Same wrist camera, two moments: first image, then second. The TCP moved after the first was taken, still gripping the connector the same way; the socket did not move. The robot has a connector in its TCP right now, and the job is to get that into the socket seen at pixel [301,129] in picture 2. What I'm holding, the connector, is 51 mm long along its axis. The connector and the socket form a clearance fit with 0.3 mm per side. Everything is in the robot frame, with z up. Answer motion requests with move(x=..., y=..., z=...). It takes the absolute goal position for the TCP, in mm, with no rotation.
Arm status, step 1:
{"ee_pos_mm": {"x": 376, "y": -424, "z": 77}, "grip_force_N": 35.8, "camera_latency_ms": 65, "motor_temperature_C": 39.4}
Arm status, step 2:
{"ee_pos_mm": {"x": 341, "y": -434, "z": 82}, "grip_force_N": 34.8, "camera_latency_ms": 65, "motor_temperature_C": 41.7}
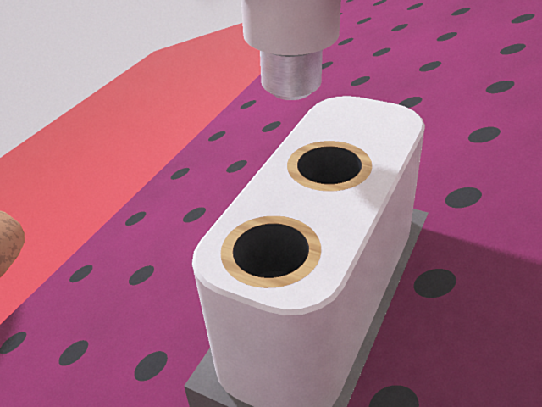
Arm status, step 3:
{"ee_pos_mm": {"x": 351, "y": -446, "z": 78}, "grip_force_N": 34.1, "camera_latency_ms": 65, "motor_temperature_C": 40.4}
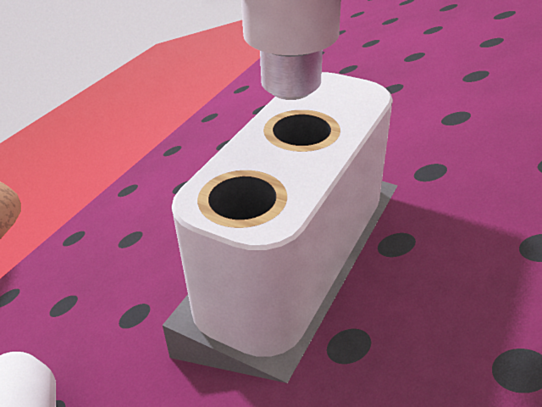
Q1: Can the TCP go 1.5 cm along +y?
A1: move(x=351, y=-431, z=78)
